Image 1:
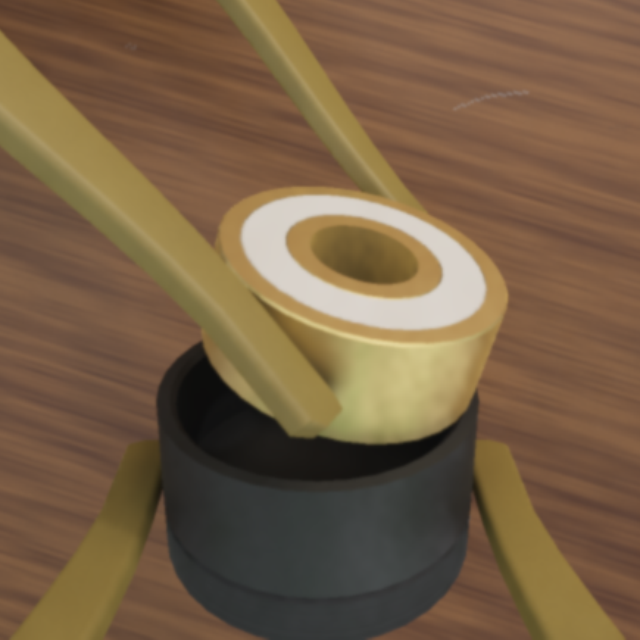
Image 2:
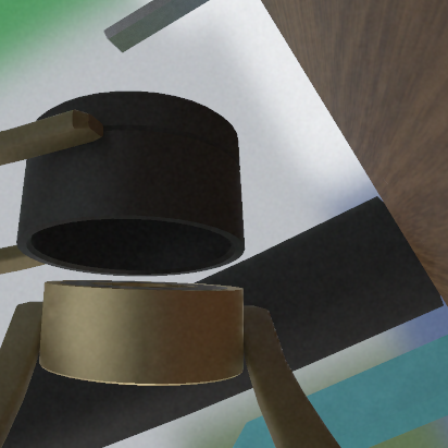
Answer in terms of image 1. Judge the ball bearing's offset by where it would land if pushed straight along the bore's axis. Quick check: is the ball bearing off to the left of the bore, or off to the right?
It's off to the right.
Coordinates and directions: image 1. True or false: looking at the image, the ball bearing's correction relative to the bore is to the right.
False
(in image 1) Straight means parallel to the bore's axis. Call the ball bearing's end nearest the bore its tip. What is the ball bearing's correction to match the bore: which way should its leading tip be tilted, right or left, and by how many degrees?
Right, 12 degrees
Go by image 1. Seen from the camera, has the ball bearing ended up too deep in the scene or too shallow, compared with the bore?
Too deep
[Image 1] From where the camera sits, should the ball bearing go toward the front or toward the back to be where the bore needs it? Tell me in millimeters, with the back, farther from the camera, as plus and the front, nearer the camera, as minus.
-2 mm
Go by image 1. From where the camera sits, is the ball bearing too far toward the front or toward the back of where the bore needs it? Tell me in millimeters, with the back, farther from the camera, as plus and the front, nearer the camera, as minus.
+2 mm
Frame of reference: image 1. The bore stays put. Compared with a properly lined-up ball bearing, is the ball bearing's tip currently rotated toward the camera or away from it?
The tip is rotated 7° away from the camera.
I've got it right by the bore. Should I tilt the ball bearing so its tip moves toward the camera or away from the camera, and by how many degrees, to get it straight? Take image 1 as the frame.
Tip toward the camera, 7°
